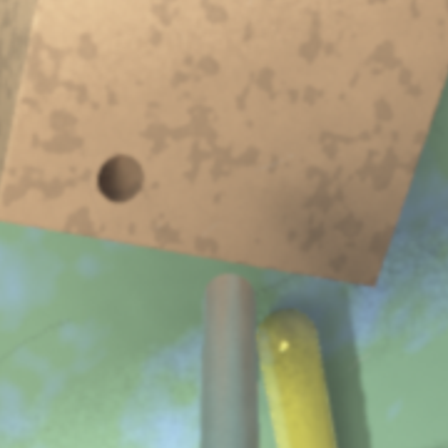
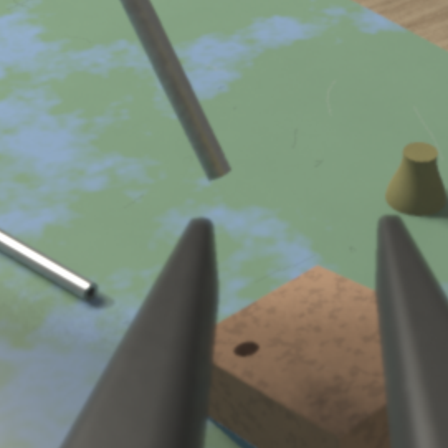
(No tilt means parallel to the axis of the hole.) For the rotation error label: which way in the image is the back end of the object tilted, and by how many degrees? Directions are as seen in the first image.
Left, 18°

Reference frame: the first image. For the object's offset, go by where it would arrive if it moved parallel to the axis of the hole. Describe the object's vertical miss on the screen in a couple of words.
Too far up

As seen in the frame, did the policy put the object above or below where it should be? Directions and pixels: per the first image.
Above

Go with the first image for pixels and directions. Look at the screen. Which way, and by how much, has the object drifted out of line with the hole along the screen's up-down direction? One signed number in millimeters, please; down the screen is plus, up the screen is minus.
-3 mm
